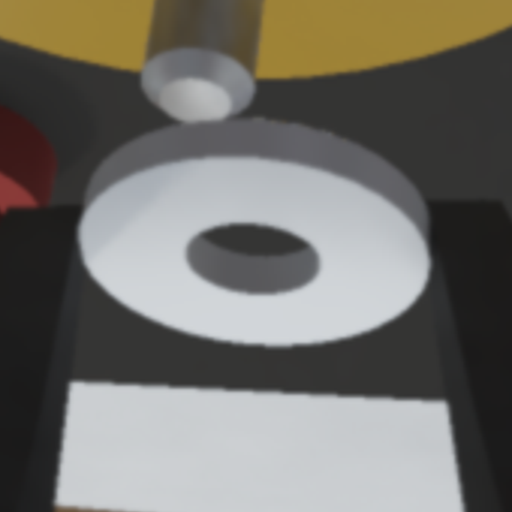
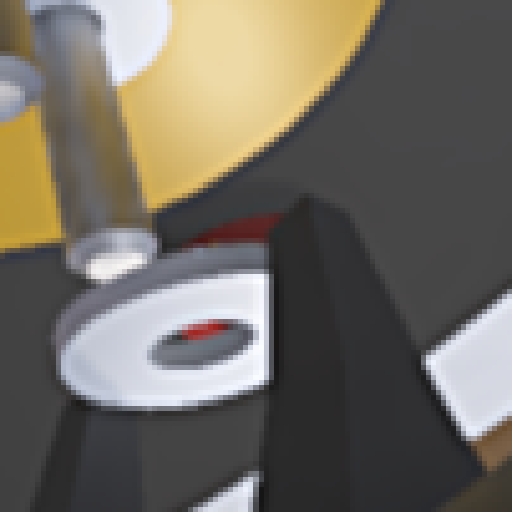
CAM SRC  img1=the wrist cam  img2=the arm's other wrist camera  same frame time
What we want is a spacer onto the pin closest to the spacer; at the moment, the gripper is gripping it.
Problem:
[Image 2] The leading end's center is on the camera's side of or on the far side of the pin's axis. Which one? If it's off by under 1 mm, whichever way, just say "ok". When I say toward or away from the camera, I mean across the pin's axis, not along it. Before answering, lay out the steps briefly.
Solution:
Image 2: leading end at [193, 316], pin at [116, 266]
Image 1: leading end at [256, 221], pin at [195, 101]
Let g be the gap along the axis, d the offset away from image 2's camera, and s the offset to the right in image 2
s ≈ 7.1 mm
In image 2 it looks 7.9 mm out along the axis: 0.86 g + 0.52 d - 0.01 s = 7.9
In image 1 it looks 7.1 mm across the axis (right is positive): -0.59 d + 0.81 s = 7.1
Solving: g = 10.7 mm, d = -2.3 mm
Final answer: Camera's side
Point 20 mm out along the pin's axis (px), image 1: [168, 285]
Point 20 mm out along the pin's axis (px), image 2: [151, 405]
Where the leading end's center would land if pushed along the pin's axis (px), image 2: [172, 243]
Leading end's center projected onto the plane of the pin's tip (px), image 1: [266, 126]
